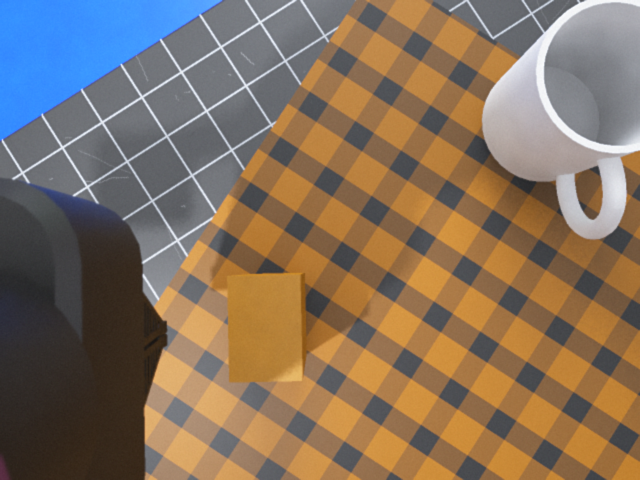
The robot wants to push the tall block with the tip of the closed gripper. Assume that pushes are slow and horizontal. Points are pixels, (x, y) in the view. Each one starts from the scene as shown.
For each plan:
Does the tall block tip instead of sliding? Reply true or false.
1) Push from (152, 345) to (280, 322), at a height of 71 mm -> true
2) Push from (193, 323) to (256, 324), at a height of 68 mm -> true
